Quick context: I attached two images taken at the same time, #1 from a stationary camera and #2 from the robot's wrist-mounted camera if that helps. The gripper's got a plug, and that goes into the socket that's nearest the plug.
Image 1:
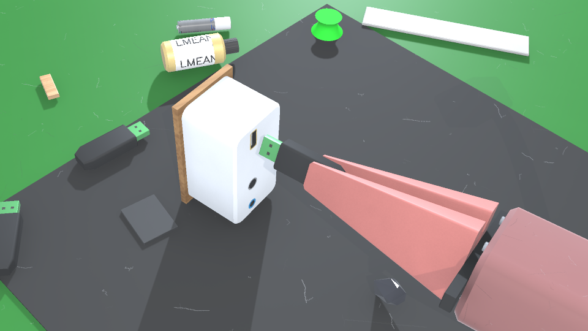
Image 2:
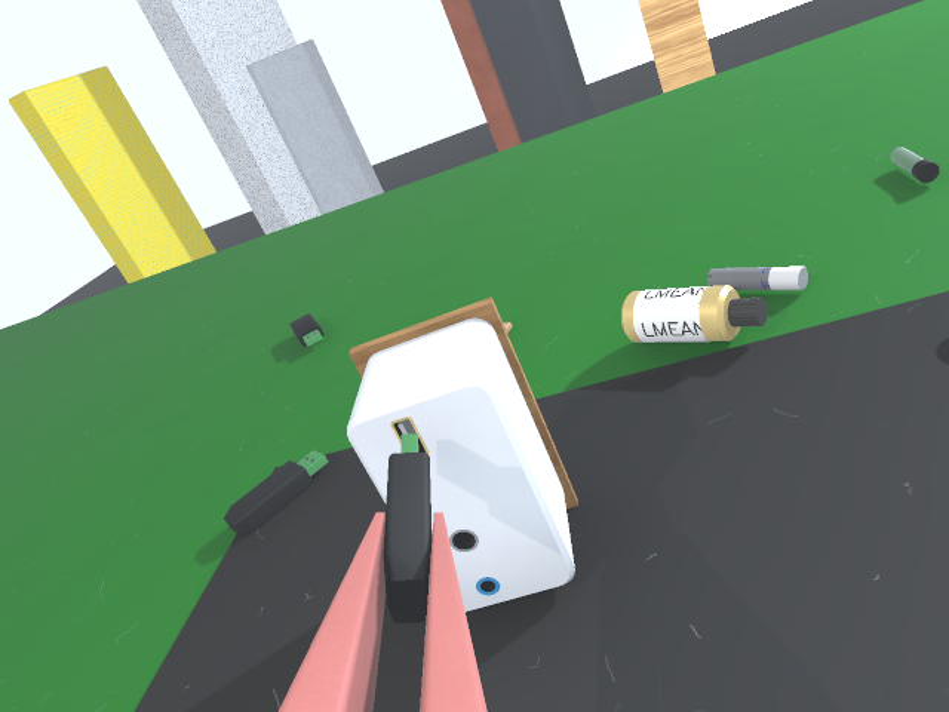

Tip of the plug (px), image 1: (263, 144)
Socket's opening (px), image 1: (253, 139)
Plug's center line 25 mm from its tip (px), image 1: (300, 163)
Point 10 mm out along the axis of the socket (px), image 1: (267, 147)
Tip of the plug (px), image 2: (410, 451)
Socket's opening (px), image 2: (409, 438)
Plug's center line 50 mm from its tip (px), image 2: (409, 592)
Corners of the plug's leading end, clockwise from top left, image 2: (401, 433), (418, 433), (419, 469), (403, 470)
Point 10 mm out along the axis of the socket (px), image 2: (406, 459)
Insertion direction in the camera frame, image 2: [0.03, -0.46, 0.89]
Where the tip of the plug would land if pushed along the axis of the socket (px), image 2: (412, 438)
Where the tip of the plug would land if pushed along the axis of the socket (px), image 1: (254, 139)

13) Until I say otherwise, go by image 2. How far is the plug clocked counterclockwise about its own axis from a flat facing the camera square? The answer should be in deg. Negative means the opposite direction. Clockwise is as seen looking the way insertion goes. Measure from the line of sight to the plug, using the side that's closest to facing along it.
2

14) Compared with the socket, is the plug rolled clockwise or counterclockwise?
Clockwise

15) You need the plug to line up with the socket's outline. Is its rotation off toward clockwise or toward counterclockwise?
It's off toward clockwise.
